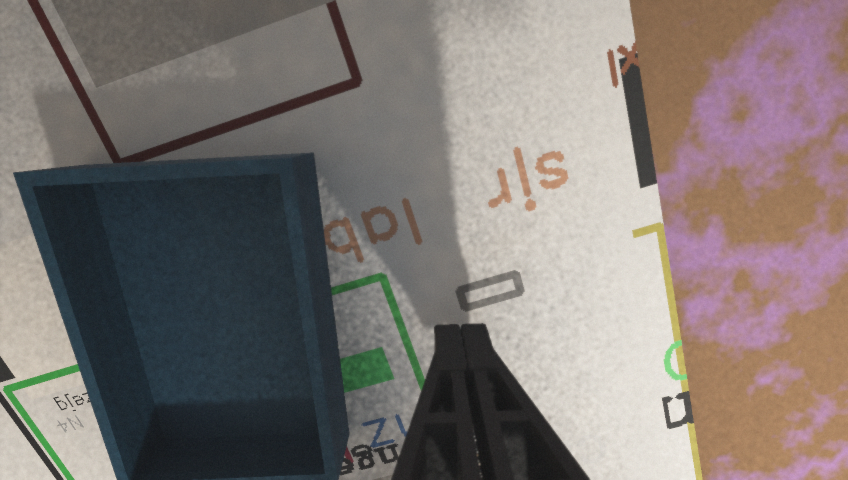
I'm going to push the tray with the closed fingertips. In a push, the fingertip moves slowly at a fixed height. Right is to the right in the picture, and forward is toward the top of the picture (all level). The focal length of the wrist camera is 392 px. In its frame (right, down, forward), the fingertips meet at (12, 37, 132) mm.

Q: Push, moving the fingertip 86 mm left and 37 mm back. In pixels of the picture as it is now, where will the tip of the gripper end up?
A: (222, 442)

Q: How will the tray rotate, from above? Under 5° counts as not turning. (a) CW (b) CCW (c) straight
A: a
